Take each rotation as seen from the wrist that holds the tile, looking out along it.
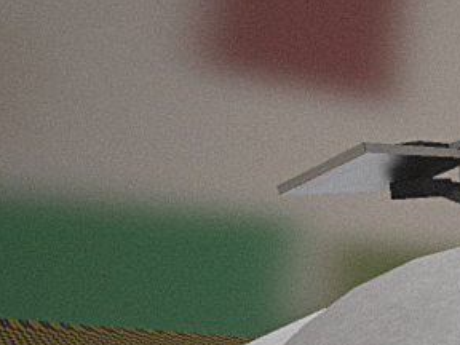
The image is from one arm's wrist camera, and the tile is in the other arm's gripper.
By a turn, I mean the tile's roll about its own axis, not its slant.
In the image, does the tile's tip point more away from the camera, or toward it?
Toward

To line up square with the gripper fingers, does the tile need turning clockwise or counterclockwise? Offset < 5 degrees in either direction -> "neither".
Counterclockwise

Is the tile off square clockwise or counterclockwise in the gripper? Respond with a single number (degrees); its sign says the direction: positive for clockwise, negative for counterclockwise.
14
